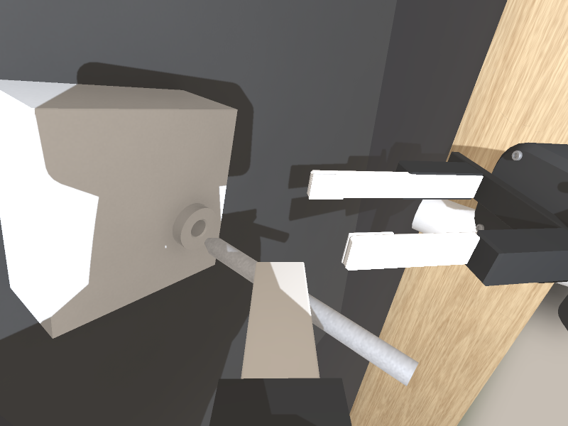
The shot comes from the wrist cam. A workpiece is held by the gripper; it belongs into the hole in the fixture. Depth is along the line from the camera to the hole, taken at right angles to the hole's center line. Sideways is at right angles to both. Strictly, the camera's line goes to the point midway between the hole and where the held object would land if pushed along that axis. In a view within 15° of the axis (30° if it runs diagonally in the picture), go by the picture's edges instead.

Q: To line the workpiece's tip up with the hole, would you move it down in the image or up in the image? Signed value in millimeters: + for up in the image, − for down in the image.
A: +2.1
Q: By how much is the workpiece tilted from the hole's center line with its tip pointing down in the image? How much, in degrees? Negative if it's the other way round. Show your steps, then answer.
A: Tip at (207, 241)
50 mm back along its center line: (335, 324)
If it were straight, that would be at (336, 323)
The difference has a component of 0.9 px down in the image
At about 3.86 px/mm, that's 0.9 / 3.86 = 0.2 mm
Its rear end leans asin(0.2 / 50) = 0° that way
Answer: 0
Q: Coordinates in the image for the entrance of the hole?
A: (199, 229)
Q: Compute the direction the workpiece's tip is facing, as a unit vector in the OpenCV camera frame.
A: [-0.78, -0.40, 0.48]
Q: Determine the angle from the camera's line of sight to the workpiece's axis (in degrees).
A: 53
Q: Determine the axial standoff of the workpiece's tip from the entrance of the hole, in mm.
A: 7.3
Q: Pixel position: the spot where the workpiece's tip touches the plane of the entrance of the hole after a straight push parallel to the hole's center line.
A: (193, 232)
